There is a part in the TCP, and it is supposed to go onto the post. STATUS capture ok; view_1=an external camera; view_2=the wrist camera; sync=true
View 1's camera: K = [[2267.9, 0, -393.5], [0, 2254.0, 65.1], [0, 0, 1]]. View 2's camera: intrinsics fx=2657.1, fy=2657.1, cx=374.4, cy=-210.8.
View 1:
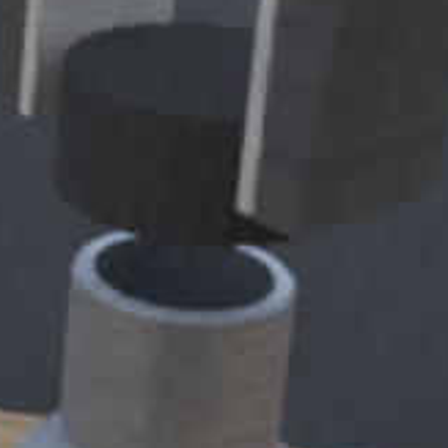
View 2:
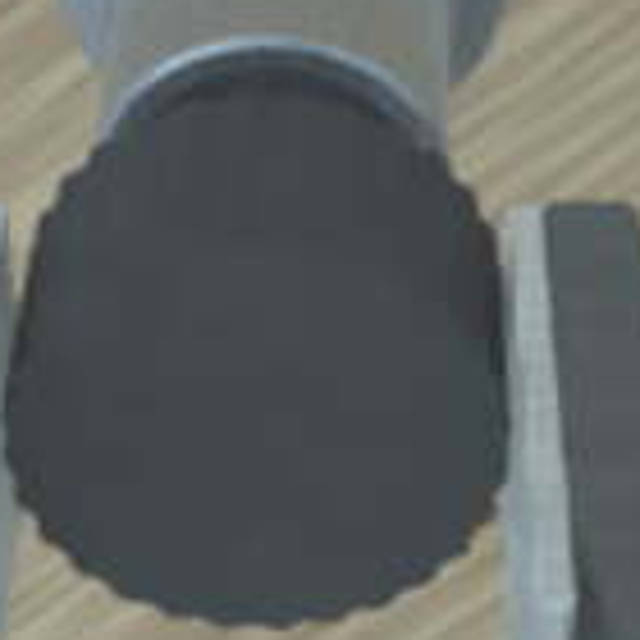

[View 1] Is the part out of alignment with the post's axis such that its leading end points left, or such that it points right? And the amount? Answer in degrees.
0°
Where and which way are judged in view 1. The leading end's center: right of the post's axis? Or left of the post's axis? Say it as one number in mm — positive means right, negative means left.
0.0
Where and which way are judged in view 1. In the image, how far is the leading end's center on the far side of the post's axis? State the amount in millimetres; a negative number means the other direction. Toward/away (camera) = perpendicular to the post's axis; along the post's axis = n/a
0.0
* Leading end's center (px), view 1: (192, 189)
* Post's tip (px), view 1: (183, 271)
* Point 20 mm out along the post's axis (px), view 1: (205, 65)
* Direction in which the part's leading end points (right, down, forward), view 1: [0.00, 0.94, 0.35]
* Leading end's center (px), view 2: (266, 286)
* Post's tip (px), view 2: (271, 190)
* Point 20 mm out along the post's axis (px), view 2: (257, 448)
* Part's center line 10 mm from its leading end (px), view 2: (258, 421)
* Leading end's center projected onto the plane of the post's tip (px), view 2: (271, 189)
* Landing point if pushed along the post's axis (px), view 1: (184, 271)
